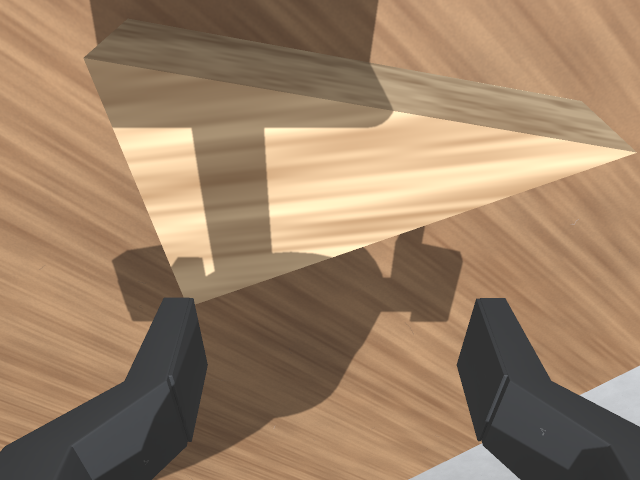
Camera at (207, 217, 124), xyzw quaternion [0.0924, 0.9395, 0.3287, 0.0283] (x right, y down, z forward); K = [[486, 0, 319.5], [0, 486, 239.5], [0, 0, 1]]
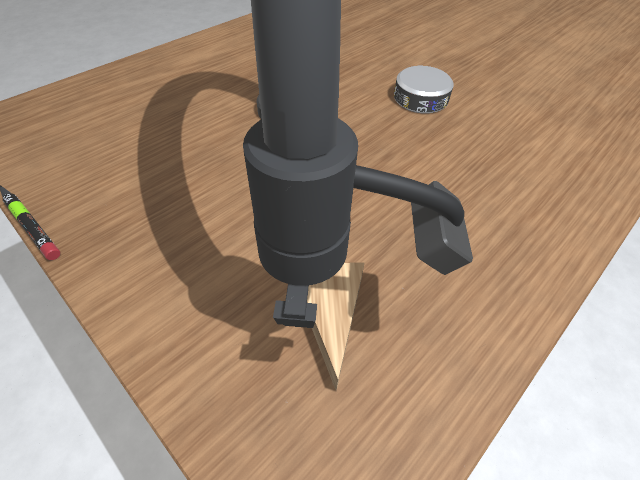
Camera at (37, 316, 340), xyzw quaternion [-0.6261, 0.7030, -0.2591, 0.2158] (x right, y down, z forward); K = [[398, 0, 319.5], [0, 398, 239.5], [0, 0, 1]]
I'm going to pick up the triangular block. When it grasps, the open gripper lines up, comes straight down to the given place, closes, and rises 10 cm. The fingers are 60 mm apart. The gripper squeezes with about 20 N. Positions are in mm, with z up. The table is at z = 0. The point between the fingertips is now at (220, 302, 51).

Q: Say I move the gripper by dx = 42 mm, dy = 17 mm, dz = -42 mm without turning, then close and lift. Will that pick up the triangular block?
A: No

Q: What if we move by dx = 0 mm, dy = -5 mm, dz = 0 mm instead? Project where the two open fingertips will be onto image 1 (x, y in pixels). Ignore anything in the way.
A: (192, 317) and (465, 317)

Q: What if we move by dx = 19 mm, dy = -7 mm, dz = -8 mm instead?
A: (119, 296) and (374, 296)

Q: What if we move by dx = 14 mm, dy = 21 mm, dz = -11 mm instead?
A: (186, 357) and (405, 357)

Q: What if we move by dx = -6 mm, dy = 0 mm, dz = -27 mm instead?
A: (240, 252) and (463, 252)
